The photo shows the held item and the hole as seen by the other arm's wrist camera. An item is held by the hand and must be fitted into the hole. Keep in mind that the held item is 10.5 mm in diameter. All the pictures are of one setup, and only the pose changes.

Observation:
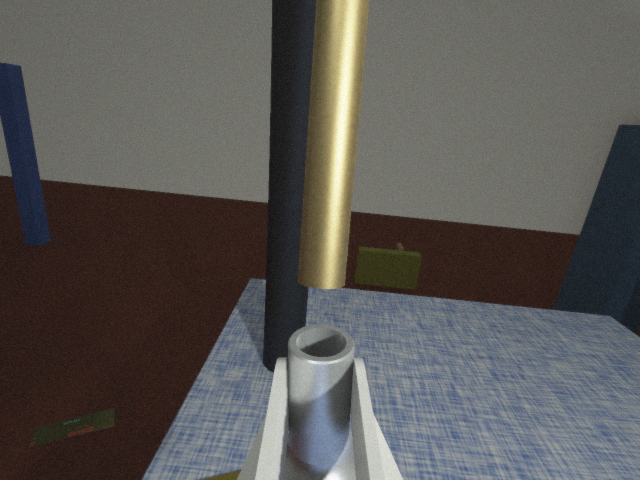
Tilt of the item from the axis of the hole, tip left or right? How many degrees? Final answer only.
3 deg left
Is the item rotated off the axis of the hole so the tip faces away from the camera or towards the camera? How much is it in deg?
10 deg towards
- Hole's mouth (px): [321, 341]
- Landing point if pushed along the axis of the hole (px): [319, 351]

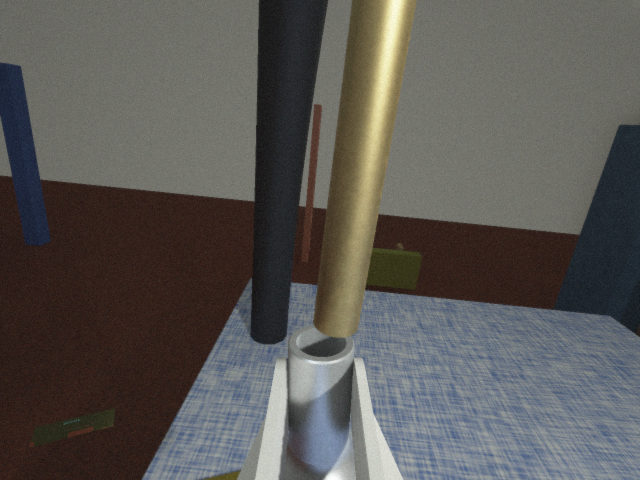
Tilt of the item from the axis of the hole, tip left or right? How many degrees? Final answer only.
5 deg left
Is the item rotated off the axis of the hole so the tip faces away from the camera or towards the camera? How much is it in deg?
3 deg away
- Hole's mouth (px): [321, 341]
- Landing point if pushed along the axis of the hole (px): [334, 352]

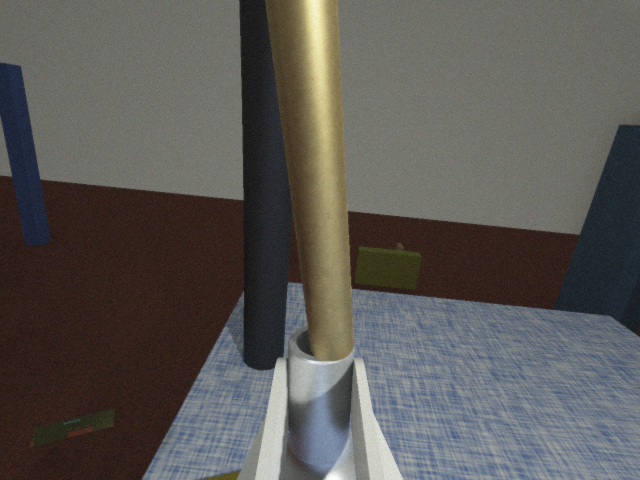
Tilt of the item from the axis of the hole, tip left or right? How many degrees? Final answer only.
6 deg right
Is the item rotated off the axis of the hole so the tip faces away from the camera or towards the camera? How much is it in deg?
11 deg away
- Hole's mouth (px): [321, 341]
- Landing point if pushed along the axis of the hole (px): [331, 348]

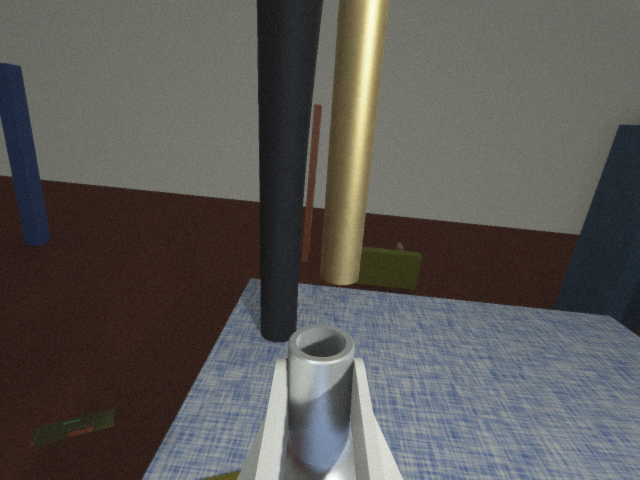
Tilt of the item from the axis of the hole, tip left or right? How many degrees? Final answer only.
2 deg left
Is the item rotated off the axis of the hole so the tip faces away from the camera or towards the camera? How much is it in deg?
2 deg away
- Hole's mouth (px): [321, 341]
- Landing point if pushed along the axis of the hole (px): [337, 317]

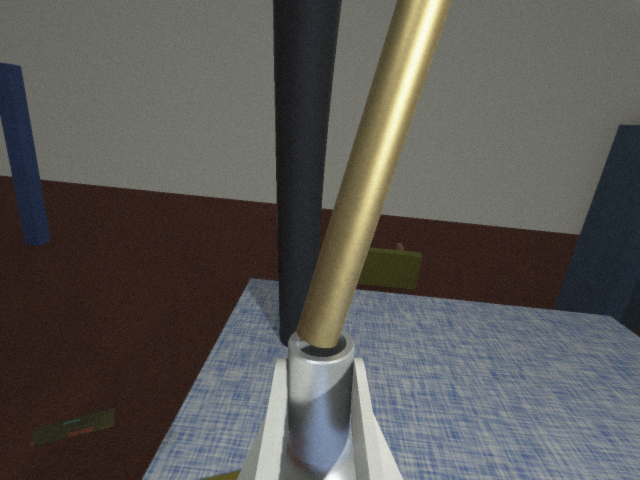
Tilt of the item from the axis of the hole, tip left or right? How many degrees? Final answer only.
15 deg left
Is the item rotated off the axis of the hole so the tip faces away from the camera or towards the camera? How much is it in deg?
6 deg towards
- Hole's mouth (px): [321, 341]
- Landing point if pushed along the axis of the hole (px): [316, 344]

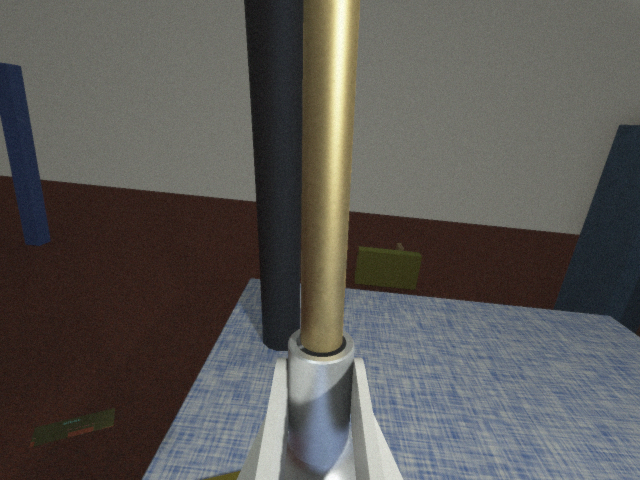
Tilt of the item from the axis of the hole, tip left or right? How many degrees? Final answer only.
0 deg
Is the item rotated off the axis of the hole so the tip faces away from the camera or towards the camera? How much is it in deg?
0 deg
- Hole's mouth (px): [321, 341]
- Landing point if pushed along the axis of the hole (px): [321, 341]

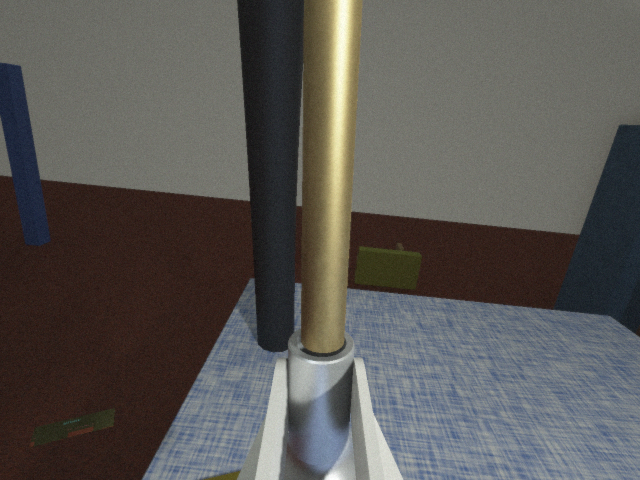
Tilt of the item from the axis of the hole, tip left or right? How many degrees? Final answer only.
0 deg
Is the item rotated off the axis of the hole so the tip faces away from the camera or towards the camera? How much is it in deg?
0 deg
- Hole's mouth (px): [321, 341]
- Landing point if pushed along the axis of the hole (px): [322, 347]

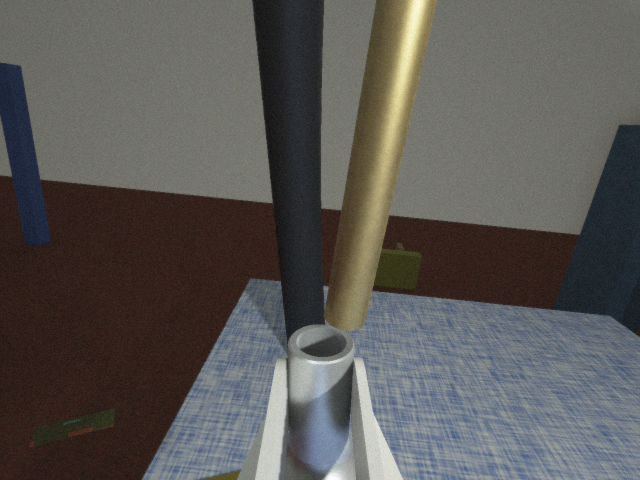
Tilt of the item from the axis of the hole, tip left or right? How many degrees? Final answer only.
7 deg left
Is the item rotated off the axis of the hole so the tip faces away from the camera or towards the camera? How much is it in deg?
5 deg away
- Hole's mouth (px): [321, 341]
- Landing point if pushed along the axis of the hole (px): [343, 335]
